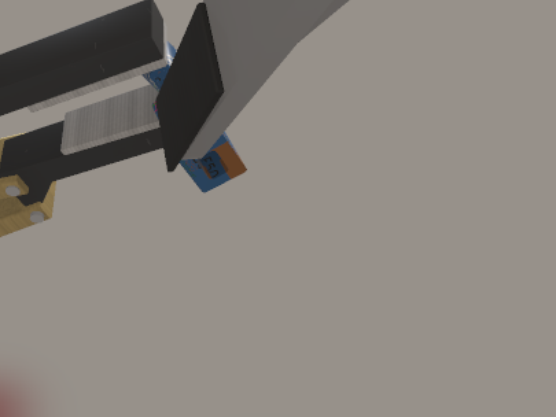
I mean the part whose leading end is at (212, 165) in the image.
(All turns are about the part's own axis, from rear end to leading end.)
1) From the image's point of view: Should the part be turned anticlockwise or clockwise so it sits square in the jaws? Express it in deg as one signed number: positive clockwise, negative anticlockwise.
4.7

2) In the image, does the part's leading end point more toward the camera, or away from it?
toward
